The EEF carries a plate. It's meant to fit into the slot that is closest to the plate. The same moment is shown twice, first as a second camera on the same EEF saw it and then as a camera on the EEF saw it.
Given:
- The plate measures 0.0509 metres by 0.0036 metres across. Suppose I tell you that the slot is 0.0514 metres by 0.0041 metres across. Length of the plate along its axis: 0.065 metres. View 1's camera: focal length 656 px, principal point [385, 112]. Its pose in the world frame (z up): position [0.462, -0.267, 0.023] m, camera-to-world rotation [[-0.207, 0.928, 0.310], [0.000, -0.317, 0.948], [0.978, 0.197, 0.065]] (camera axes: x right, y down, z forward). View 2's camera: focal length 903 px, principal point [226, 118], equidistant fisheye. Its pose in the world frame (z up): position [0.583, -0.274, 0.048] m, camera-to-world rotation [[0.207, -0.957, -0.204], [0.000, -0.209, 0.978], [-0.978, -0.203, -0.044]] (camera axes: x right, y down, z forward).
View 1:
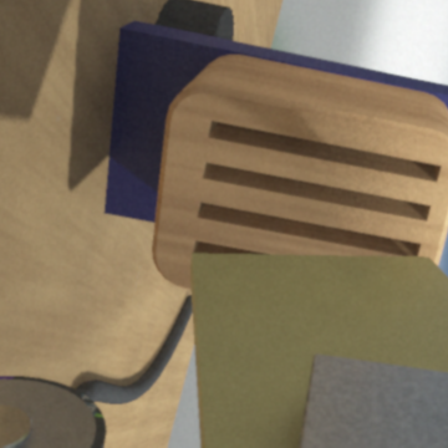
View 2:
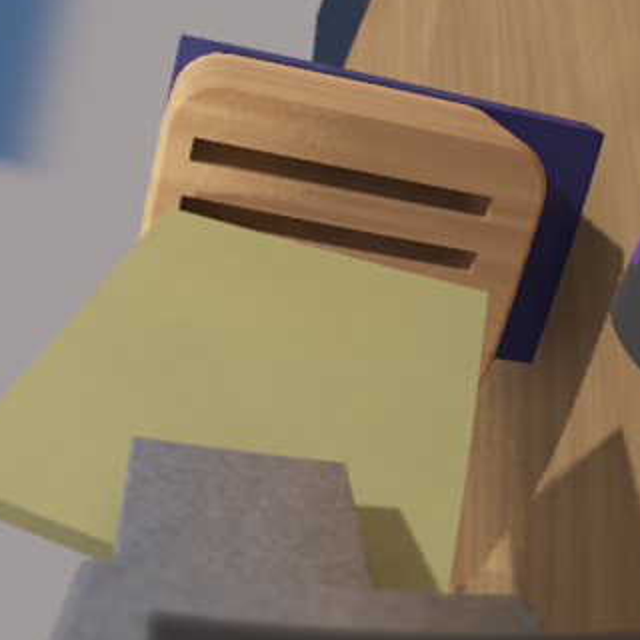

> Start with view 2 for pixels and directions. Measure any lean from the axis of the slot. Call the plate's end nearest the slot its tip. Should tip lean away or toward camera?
away

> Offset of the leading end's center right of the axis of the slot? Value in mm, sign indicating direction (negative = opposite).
-2.3

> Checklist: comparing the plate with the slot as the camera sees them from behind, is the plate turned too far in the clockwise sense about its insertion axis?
No

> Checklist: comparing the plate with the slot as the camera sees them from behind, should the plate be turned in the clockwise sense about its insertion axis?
Yes

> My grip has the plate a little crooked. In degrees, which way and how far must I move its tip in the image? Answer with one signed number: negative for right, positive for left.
19°

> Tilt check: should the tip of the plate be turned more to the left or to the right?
left

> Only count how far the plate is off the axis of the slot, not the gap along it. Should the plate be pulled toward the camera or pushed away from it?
pushed

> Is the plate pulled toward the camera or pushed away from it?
pulled

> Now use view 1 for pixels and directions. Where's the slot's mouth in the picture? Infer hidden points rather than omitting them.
[309, 230]

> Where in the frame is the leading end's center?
[316, 262]

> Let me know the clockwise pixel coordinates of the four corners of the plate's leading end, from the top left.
[191, 252], [428, 256], [426, 271], [190, 270]

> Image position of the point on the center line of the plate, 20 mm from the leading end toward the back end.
[338, 305]

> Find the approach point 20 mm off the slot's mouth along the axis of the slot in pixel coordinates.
[298, 279]

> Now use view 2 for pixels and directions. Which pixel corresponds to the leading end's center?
[323, 259]

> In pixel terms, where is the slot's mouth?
[331, 236]

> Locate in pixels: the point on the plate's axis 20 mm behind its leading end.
[291, 329]

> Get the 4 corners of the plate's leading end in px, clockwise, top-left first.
[168, 206], [488, 291], [481, 311], [166, 226]

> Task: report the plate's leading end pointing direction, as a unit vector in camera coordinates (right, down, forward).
[0.30, -0.33, 0.89]

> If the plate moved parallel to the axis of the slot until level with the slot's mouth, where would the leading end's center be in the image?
[315, 232]

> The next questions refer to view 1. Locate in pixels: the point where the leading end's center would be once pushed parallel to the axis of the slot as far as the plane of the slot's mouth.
[321, 233]
